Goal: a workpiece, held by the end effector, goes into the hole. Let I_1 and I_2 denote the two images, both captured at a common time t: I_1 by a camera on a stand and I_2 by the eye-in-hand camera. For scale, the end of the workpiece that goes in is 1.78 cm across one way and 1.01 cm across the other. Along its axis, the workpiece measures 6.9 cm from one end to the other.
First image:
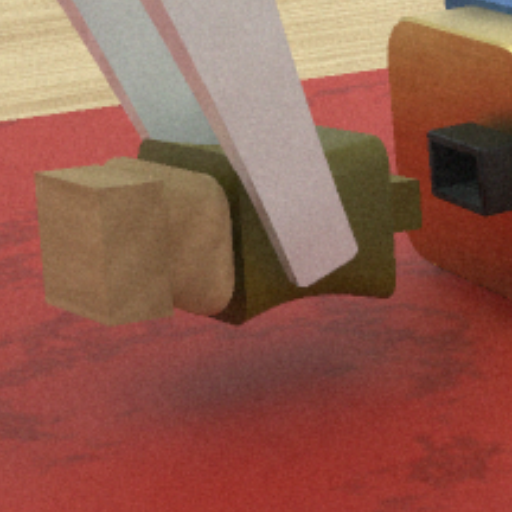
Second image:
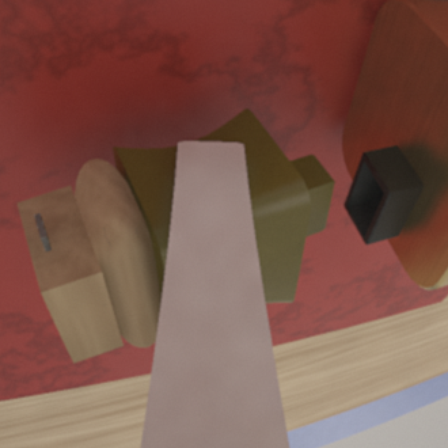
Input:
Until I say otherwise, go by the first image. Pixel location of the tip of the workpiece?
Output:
(399, 198)
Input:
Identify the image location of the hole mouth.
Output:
(455, 173)
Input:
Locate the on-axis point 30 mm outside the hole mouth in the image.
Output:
(323, 202)
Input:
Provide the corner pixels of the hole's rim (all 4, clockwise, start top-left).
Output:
(431, 140), (476, 156), (480, 207), (435, 189)
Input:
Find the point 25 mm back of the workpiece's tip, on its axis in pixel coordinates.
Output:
(288, 215)
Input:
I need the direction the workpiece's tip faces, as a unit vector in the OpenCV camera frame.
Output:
[0.77, -0.14, 0.62]
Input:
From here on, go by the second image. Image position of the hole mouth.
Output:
(364, 200)
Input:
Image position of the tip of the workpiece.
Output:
(320, 192)
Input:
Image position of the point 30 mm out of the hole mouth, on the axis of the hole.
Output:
(256, 227)
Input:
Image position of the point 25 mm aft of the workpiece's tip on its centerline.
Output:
(228, 223)
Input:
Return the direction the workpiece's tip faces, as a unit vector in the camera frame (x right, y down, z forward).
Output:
[0.92, -0.31, 0.23]
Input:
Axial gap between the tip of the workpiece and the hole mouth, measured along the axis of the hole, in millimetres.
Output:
11.8 mm
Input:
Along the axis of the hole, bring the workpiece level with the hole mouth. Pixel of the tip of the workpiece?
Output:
(360, 182)
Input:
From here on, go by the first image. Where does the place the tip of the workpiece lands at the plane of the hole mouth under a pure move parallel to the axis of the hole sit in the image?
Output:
(449, 187)
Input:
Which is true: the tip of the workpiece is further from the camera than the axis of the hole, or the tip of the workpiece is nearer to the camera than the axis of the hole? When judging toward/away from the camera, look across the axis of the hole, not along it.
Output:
further
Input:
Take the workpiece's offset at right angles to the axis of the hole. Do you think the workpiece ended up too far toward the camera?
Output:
No
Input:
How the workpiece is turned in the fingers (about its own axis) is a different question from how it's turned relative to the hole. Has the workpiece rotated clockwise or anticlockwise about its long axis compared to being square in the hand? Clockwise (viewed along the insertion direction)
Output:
anticlockwise
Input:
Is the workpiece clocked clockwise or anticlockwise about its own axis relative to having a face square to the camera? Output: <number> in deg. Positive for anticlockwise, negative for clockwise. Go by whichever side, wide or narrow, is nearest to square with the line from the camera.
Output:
-10
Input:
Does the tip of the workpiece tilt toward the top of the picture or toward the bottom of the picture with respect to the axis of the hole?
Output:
down
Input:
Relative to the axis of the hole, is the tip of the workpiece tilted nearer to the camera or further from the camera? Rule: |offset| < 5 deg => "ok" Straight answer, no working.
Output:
ok
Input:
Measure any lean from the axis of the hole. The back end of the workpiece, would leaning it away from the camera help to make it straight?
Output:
Yes
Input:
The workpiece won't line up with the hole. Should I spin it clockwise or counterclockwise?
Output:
Spin it 5° clockwise.
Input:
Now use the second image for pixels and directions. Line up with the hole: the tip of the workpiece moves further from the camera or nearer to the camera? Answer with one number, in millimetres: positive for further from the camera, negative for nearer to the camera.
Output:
0.4
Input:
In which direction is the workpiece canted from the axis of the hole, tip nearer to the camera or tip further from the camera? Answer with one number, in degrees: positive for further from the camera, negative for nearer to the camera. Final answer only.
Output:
1
